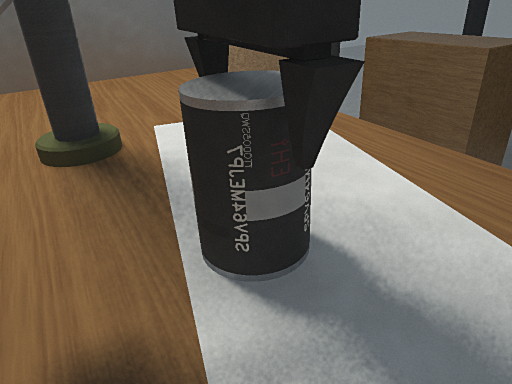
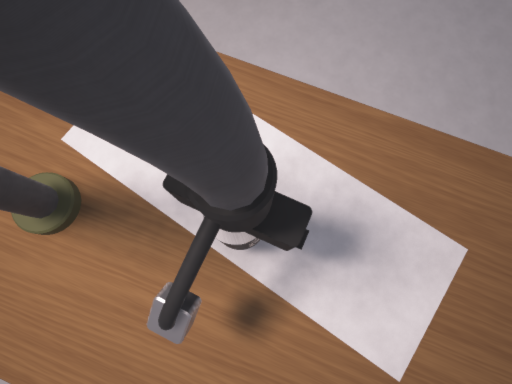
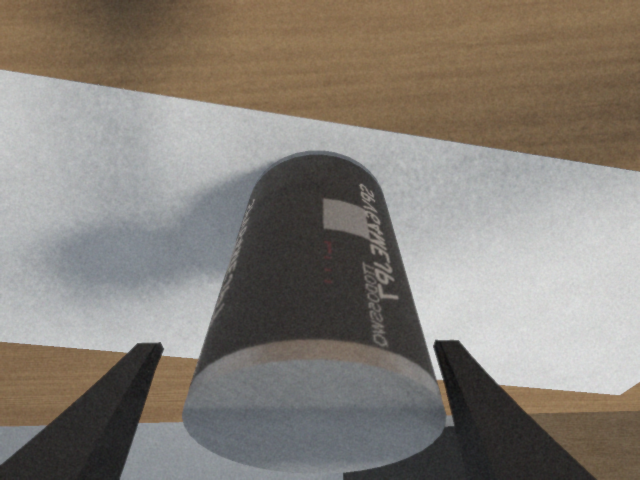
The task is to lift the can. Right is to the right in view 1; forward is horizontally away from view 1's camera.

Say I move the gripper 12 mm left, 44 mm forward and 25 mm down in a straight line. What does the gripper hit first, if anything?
The can
